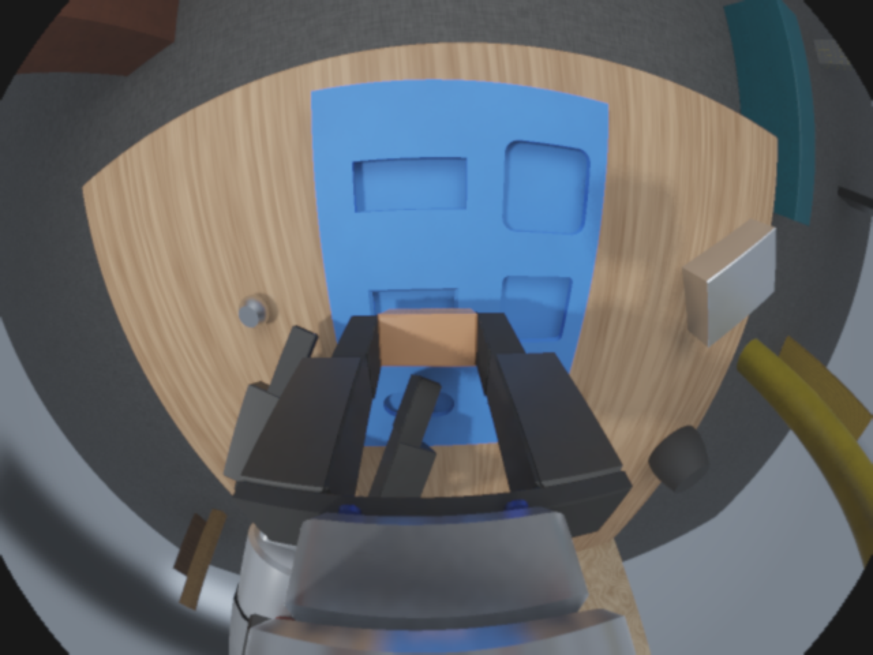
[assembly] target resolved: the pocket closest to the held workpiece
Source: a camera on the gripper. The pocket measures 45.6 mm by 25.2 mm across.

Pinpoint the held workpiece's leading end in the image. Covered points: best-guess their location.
(429, 330)

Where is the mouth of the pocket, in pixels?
(414, 313)

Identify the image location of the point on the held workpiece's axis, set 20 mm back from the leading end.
(428, 336)

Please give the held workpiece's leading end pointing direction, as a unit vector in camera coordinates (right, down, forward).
[0.02, -0.14, 0.99]

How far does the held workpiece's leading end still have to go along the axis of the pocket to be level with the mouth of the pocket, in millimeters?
7 mm

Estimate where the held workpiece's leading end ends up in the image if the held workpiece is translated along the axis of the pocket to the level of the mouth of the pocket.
(429, 324)

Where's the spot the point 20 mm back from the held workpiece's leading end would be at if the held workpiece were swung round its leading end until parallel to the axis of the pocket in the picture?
(430, 350)

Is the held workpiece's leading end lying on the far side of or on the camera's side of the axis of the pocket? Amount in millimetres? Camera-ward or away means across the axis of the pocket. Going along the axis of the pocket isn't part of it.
7 mm to the far side

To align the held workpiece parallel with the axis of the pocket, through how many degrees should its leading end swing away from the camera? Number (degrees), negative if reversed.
-21

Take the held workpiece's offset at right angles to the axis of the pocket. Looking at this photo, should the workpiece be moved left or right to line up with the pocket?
It should be moved left.

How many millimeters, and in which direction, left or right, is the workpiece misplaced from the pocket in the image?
9 mm, right

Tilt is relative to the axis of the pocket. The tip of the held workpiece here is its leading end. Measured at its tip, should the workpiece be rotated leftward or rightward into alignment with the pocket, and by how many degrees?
Leftward, 4°

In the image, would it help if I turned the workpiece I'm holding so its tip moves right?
No

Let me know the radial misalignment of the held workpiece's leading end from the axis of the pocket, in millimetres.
11
